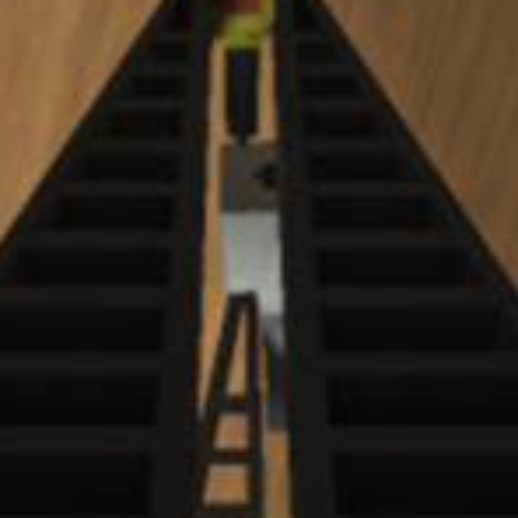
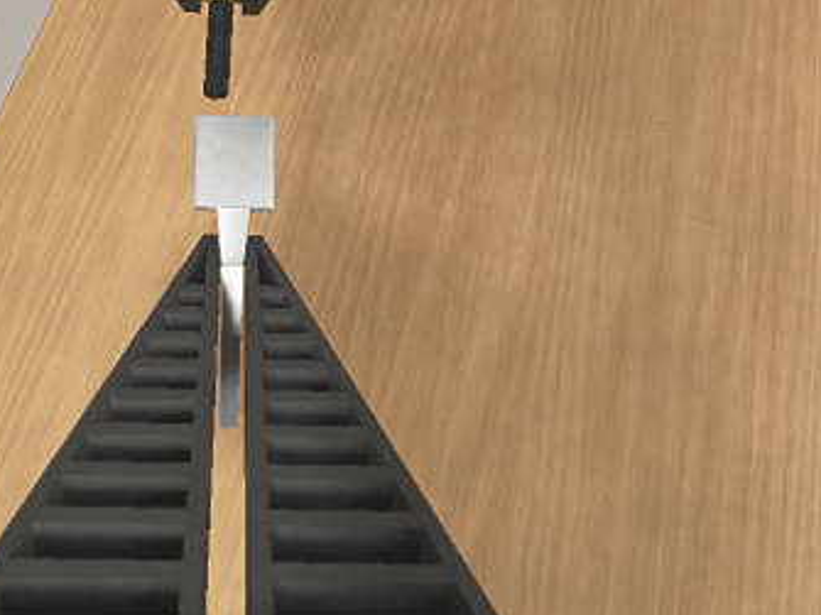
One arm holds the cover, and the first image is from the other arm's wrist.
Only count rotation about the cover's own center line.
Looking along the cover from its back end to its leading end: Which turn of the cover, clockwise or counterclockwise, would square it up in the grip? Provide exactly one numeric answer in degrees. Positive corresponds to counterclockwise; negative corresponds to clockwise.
0

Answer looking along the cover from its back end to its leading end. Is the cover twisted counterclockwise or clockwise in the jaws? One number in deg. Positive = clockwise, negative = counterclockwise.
0

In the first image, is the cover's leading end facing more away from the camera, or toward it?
Toward
